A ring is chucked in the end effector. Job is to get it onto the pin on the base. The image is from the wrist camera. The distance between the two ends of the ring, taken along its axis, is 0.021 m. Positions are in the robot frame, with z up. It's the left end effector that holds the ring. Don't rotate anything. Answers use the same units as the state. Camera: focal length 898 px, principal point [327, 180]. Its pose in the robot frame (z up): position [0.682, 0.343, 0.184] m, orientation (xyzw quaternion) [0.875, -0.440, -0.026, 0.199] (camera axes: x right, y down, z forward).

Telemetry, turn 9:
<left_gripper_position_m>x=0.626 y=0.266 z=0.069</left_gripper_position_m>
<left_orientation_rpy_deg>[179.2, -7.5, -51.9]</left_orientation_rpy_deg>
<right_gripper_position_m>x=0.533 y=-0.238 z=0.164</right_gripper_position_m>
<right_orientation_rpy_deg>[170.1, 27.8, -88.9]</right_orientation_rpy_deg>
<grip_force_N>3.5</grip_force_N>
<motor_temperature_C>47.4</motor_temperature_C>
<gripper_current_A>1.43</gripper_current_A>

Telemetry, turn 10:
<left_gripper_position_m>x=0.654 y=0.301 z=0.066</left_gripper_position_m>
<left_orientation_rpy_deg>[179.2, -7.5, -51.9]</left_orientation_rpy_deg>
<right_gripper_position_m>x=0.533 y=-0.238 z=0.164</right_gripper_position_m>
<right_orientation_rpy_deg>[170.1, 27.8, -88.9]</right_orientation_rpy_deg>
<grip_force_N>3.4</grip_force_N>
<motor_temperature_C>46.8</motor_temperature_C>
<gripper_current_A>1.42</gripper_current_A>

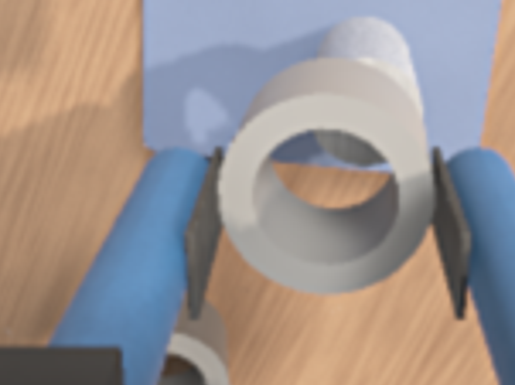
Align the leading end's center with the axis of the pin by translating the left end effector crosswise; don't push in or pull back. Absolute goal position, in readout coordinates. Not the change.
x=0.660 y=0.299 z=0.067
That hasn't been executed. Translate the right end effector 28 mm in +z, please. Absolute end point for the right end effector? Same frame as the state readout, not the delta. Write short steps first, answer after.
Now at x=0.533 y=-0.238 z=0.164
Move by x=0.000 y=0.000 z=0.028
x: 0.533 + 0.000 = 0.533
y: -0.238 + 0.000 = -0.238
z: 0.164 + 0.028 = 0.192
=> x=0.533 y=-0.238 z=0.192
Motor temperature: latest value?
46.8 C
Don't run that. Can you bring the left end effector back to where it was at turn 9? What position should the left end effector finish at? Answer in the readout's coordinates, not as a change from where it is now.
x=0.626 y=0.266 z=0.069
